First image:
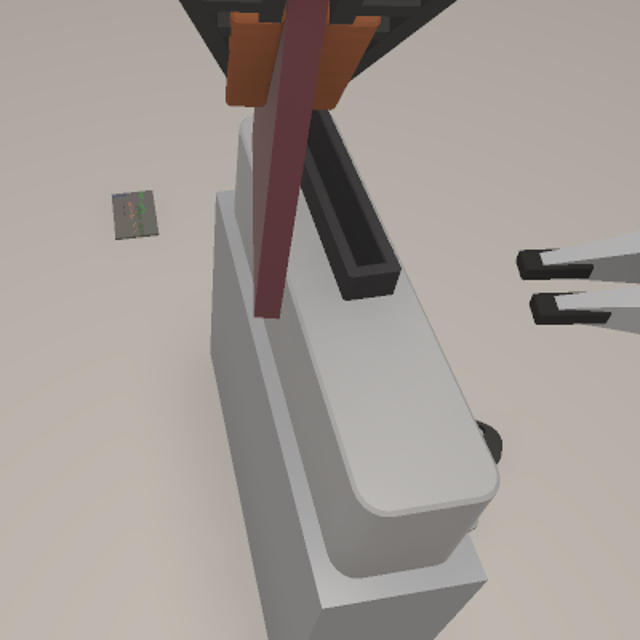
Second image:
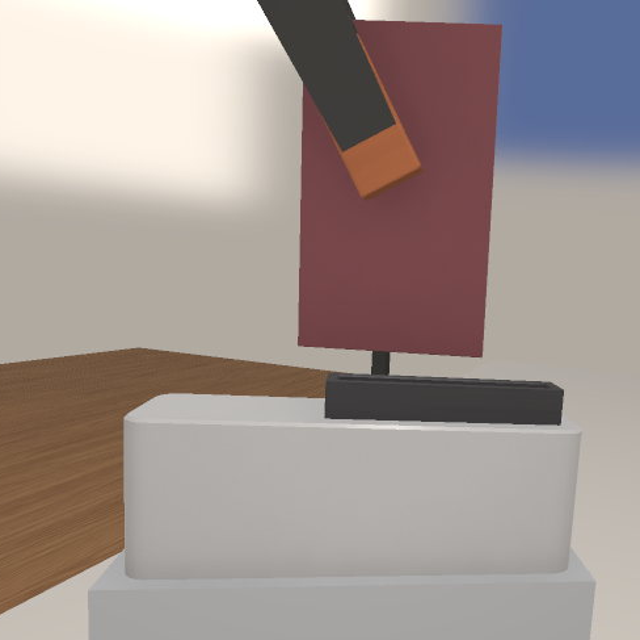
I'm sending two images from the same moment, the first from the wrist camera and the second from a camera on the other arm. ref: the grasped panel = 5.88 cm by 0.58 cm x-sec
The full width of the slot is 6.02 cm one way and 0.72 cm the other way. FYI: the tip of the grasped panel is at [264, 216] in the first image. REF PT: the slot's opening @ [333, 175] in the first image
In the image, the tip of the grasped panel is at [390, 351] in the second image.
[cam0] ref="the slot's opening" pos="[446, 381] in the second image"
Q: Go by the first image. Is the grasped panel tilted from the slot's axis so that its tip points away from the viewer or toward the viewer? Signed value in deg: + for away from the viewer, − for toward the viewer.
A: +1
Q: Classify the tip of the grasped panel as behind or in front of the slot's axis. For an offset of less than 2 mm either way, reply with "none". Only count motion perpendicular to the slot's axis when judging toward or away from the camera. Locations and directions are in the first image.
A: In front
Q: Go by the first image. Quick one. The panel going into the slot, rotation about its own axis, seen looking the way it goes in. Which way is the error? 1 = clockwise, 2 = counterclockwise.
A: 1
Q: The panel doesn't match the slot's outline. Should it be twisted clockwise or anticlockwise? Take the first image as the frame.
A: anticlockwise
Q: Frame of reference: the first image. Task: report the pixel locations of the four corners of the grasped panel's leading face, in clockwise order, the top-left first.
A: [252, 134], [272, 135], [279, 319], [253, 317]
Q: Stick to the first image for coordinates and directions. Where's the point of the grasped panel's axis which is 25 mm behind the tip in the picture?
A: [271, 148]
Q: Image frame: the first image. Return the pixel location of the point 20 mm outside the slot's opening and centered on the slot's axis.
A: [344, 123]
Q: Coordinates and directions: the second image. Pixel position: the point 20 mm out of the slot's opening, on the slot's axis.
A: [450, 311]
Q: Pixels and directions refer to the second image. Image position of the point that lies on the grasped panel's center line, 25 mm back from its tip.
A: [394, 272]
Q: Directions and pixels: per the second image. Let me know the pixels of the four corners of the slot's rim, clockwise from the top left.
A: [339, 374], [543, 383], [550, 388], [338, 379]
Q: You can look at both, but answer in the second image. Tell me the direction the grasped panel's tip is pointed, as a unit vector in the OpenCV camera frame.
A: [-0.06, 0.99, 0.13]
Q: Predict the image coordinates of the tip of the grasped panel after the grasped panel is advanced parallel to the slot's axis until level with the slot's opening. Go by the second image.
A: [390, 365]
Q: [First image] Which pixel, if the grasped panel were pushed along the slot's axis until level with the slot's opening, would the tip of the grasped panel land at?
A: [262, 228]
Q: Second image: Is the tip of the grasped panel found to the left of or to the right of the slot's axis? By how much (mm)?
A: 17.2 mm left
